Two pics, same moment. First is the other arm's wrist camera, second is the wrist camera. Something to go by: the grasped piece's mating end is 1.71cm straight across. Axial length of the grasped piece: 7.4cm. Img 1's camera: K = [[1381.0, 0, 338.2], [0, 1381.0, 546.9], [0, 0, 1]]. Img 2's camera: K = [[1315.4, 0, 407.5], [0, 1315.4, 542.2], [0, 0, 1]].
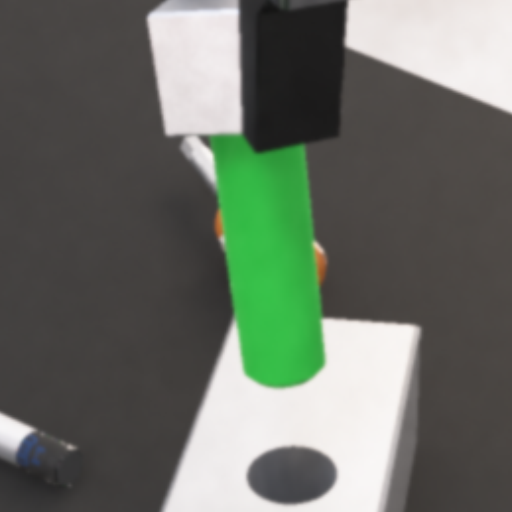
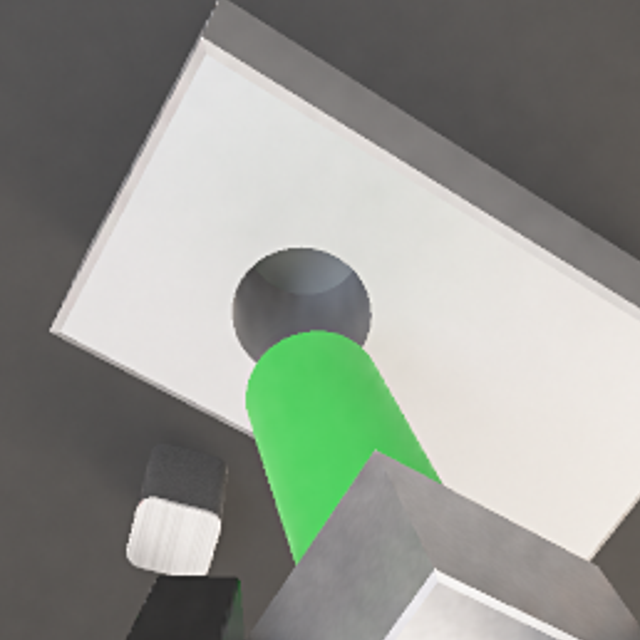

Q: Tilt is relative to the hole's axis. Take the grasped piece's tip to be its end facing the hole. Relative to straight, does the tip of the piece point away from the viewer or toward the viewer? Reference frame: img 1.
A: toward

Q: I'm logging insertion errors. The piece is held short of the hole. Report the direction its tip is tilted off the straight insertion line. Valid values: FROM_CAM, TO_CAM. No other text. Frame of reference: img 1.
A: TO_CAM

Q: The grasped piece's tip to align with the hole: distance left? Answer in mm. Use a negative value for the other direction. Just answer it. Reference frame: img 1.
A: -0.4

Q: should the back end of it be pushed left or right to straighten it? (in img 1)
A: right

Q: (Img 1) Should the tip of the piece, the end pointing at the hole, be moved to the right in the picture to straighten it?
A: No

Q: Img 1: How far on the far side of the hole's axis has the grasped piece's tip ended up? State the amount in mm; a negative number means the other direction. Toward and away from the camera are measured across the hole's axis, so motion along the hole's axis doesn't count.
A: +1.4

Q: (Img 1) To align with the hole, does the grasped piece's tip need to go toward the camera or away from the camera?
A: Toward
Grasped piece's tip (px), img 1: (285, 373)
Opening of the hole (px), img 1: (292, 474)
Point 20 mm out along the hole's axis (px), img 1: (288, 400)
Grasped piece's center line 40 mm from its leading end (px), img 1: (262, 183)
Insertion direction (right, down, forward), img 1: [0.01, 0.73, 0.69]
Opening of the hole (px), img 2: (302, 315)
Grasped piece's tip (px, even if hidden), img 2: (311, 390)
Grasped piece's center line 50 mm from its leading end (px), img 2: (403, 598)
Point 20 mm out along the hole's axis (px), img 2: (300, 370)
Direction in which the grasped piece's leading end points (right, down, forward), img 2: [-0.23, -0.49, 0.84]
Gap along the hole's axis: 25.9 mm
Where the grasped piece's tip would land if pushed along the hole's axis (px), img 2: (312, 316)
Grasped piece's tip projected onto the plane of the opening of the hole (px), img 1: (290, 470)

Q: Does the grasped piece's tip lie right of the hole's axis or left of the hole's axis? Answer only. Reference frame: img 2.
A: Right
